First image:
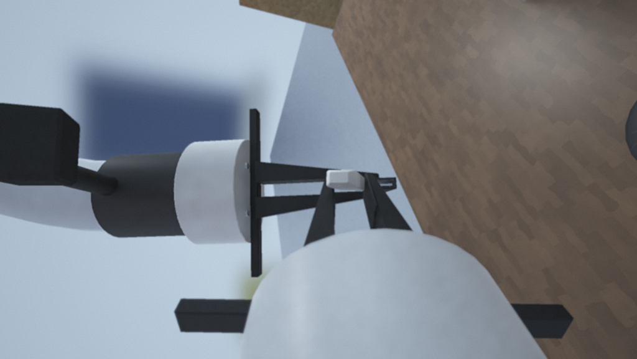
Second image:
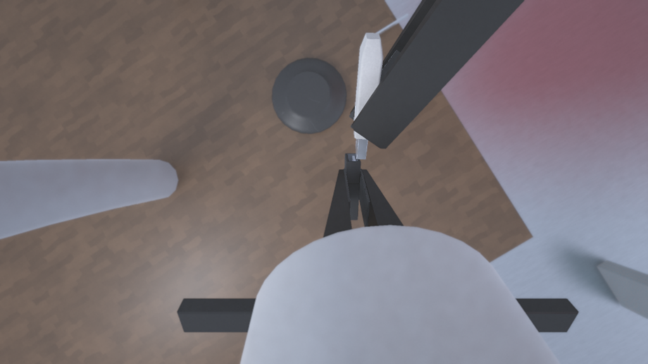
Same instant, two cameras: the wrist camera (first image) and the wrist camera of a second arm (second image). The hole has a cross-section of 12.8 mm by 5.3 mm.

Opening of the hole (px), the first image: (385, 183)
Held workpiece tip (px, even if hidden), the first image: (355, 185)
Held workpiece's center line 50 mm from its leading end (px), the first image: (340, 178)
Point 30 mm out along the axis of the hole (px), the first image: (396, 178)
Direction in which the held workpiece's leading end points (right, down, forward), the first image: [0.27, 0.09, 0.96]
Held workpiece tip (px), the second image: (360, 152)
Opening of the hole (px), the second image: (352, 157)
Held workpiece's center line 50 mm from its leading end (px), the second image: (371, 46)
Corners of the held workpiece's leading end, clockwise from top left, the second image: (355, 145), (364, 146), (365, 159), (356, 159)
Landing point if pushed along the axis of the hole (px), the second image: (359, 171)
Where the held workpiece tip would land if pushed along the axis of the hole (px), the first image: (353, 186)
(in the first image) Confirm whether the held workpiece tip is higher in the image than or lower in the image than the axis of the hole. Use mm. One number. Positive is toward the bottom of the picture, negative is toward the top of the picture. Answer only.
2.4
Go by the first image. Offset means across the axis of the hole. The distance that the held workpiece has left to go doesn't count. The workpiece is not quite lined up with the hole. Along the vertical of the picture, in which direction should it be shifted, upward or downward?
Upward
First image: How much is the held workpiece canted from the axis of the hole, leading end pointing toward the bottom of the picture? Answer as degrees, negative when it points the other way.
-1.1
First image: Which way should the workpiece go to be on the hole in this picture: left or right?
right
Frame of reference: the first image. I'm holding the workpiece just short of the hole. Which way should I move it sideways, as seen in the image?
Right.
